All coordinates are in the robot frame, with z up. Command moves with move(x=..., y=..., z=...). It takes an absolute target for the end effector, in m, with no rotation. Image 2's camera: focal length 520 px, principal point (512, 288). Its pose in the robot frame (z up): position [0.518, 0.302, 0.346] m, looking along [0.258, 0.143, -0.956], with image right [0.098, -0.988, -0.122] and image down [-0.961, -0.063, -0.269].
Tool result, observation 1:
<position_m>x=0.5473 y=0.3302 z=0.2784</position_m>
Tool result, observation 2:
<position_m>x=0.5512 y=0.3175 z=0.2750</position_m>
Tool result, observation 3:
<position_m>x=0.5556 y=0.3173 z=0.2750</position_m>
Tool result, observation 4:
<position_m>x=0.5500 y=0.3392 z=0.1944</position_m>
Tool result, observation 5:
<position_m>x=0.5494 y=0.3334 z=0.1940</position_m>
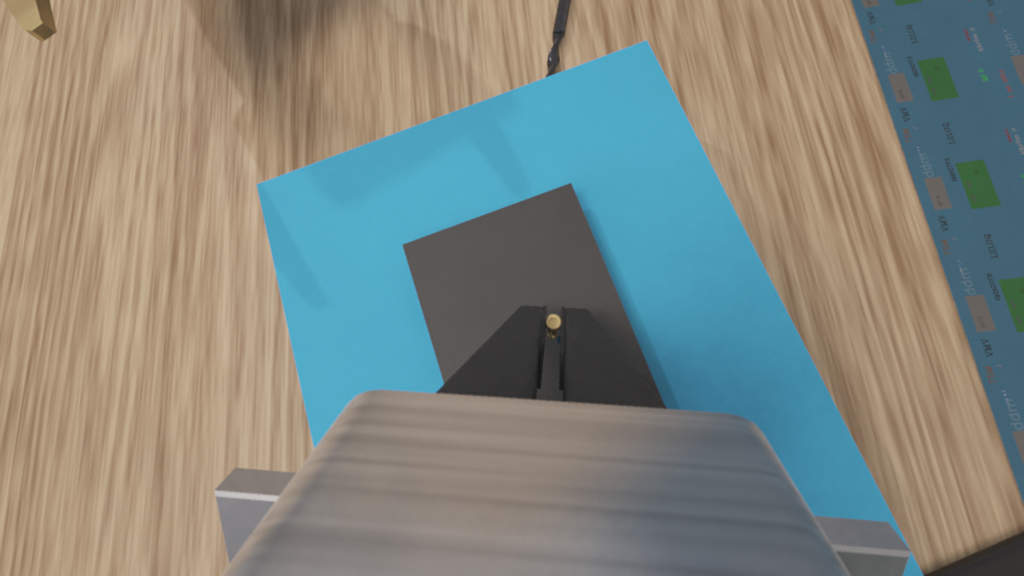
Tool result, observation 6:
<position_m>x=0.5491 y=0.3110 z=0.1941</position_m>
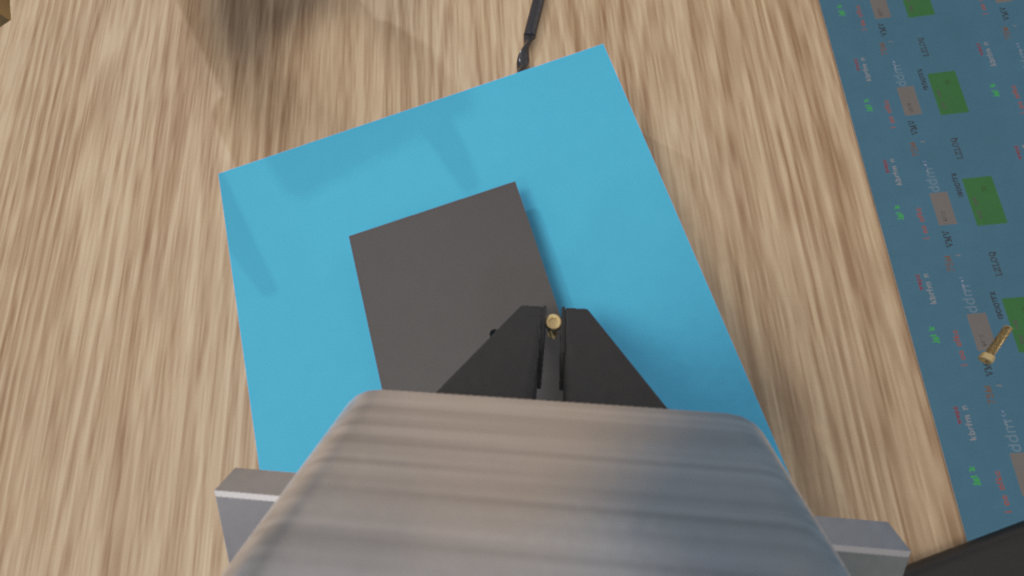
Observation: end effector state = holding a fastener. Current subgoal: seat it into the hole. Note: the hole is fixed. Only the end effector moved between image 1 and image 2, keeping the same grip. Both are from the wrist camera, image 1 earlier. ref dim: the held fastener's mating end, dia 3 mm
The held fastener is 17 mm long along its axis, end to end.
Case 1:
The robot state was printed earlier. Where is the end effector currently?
x=0.5491 y=0.3110 z=0.1941
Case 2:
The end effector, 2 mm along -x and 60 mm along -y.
move(x=0.5471, y=0.2510, z=0.1941)
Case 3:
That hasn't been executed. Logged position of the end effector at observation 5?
x=0.5494 y=0.3334 z=0.1940
